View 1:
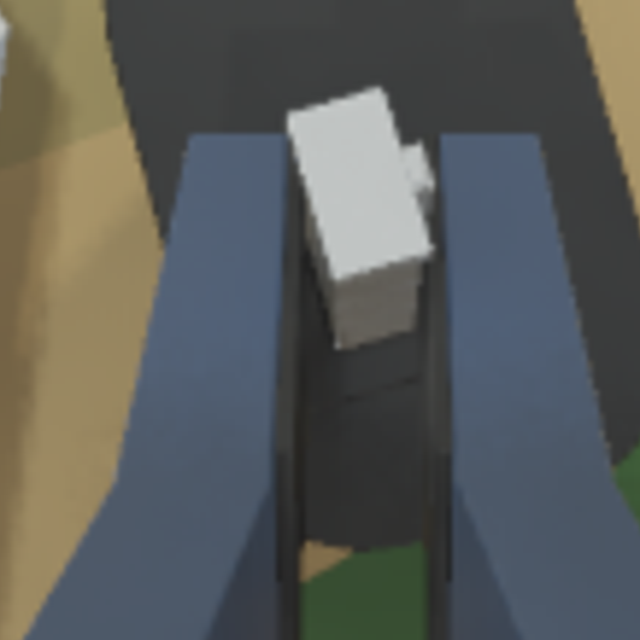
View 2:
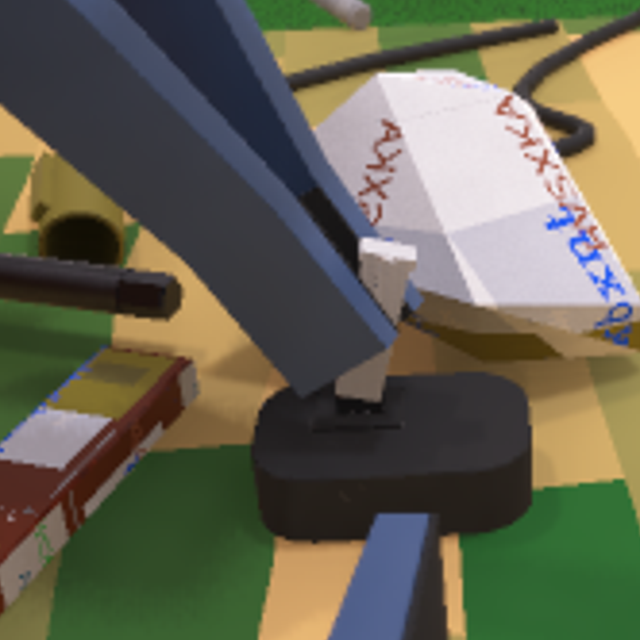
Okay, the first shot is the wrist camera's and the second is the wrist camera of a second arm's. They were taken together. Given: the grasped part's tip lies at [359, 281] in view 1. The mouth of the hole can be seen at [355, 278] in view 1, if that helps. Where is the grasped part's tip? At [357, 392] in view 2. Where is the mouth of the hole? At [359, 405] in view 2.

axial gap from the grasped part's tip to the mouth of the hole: 2.9 mm
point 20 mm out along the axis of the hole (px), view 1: [386, 297]
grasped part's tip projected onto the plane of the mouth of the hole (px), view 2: [358, 405]
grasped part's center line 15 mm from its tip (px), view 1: [358, 235]
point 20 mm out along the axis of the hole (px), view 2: [349, 309]
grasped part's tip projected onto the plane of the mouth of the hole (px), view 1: [355, 278]
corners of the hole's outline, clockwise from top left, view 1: [297, 227], [377, 204], [412, 329], [332, 353]
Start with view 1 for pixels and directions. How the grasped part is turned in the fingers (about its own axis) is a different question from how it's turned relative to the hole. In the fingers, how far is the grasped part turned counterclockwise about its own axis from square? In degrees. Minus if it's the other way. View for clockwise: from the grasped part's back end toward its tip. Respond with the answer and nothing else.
16
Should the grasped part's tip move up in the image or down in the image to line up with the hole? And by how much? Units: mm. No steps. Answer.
0.0 mm
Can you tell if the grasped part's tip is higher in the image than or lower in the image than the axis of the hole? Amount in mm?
0.0 mm
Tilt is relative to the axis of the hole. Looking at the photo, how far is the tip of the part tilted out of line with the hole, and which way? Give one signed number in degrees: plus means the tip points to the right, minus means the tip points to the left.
5°
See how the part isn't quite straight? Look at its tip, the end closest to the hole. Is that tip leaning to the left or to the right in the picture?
Right
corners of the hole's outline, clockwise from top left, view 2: [335, 398], [383, 395], [382, 413], [333, 415]
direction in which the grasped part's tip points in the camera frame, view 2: [-0.27, 0.85, 0.45]
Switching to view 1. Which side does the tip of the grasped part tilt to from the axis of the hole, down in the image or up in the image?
down
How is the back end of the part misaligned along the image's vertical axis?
Tilted up
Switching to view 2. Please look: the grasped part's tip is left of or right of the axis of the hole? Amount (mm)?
0.0 mm
